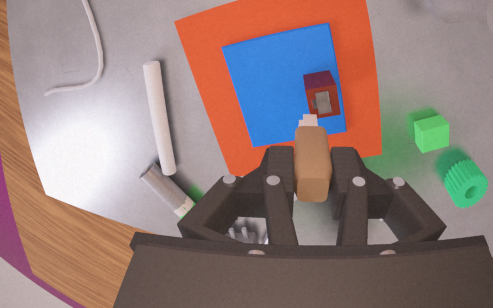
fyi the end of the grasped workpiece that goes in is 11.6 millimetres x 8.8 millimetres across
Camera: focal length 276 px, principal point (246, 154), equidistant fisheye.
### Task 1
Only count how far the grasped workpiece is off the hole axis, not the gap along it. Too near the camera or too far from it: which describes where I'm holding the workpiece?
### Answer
Too far from it.
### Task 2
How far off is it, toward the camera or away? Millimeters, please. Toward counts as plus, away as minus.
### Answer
-8.6 mm
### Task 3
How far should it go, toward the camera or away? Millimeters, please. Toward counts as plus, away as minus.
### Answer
+8.6 mm
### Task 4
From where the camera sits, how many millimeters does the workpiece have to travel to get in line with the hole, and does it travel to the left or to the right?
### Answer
9.2 mm, to the right
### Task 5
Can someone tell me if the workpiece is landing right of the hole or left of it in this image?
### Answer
It's landing left of it.
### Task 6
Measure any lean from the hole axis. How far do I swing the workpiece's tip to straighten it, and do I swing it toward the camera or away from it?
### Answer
2°, away from the camera
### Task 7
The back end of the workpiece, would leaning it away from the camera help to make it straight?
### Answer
No
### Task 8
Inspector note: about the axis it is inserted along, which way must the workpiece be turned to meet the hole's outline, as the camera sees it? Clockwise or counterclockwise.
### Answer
counterclockwise
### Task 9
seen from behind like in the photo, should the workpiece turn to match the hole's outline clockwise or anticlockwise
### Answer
anticlockwise
